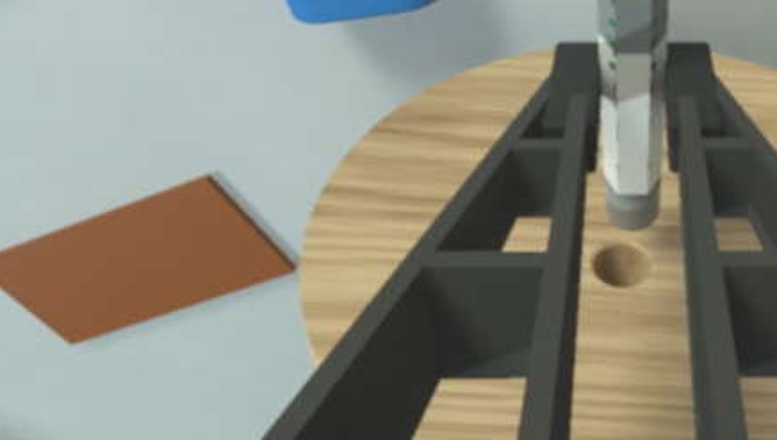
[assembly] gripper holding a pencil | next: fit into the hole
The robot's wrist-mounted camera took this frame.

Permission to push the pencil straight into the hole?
No. Tilt the pencil's rear end 3° right and 13° to the far side, pivoting on its leading end. Shift the pencil 0.0010 m left. Then push it straight in.
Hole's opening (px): (622, 263)
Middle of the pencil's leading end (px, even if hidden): (632, 211)
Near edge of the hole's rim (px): (620, 285)
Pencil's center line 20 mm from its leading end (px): (632, 135)
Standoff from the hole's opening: 0.0126 m
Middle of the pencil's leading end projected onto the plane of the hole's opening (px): (628, 263)
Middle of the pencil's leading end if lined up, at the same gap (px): (626, 210)
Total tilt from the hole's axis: 13°
